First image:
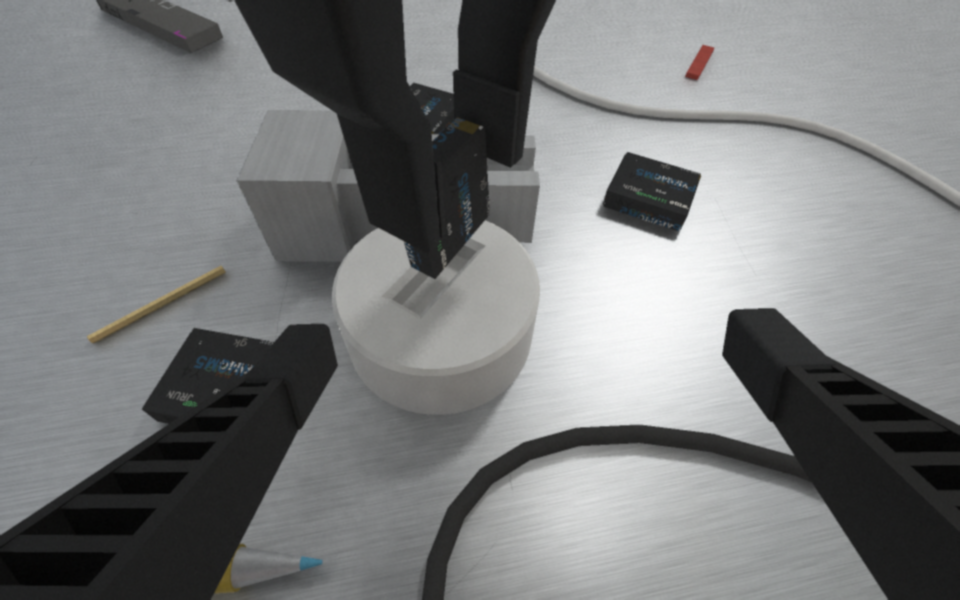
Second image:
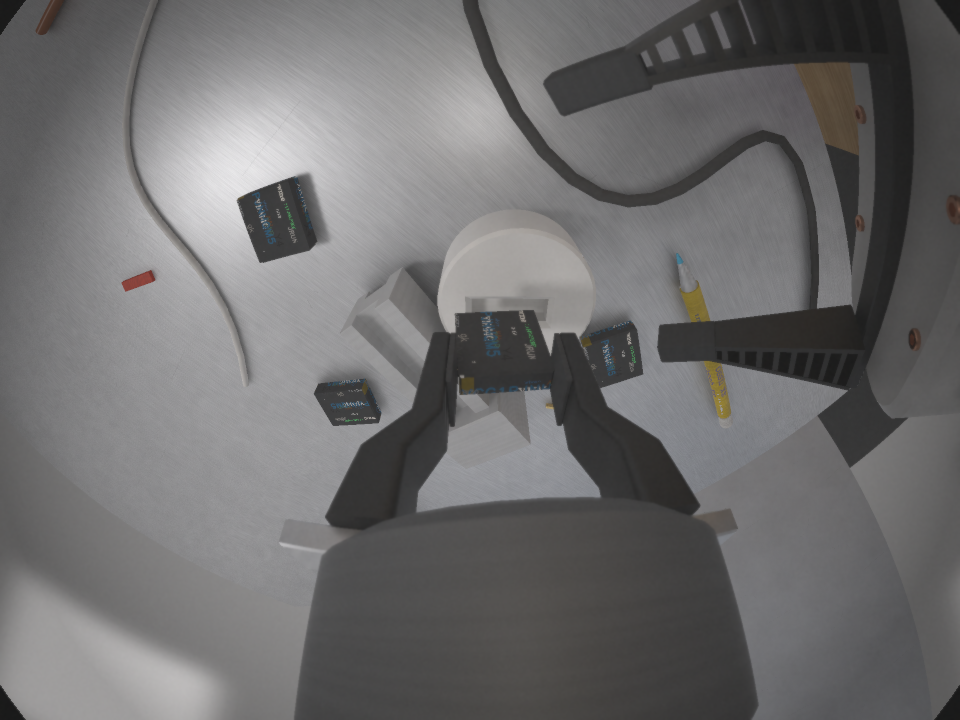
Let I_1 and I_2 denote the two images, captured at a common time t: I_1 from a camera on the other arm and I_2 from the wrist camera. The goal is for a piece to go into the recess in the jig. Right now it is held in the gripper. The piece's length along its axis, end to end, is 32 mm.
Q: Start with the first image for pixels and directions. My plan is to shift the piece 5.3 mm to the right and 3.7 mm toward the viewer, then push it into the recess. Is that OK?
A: Not yet. That move goes the wrong way. Swing the piece's tail end 5 degrees to the right and 3 degrees away from the viewer, pivoting on its leading end. Move the piece 5.3 mm to the left and 3.7 mm toward the viewer. Then push it straight in.

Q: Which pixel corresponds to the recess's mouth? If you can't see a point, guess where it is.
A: (435, 270)

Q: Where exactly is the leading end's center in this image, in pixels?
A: (452, 241)

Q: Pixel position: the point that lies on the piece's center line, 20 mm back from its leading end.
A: (443, 190)

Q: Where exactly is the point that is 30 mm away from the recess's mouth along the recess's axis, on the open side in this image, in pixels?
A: (428, 192)

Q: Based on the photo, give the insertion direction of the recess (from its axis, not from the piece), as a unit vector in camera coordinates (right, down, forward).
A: [-0.02, 0.60, 0.80]

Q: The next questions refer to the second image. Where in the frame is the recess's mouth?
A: (509, 312)

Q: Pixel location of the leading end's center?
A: (494, 320)

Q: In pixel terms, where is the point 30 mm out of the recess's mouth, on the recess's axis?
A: (516, 363)

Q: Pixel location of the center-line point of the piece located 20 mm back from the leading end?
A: (501, 356)

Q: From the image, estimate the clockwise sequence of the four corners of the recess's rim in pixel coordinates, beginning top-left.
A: (470, 301), (549, 301), (546, 324), (471, 323)

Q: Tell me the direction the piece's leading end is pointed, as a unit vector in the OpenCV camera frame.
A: [-0.09, -0.65, 0.75]

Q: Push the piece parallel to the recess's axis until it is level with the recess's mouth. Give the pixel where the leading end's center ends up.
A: (493, 308)

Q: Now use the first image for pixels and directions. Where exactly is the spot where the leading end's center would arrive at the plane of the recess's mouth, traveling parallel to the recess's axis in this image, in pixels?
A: (452, 259)

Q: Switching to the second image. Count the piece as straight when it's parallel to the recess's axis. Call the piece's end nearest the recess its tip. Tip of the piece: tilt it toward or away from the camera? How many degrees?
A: Away, 2°

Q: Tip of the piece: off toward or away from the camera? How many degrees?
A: Toward, 2°
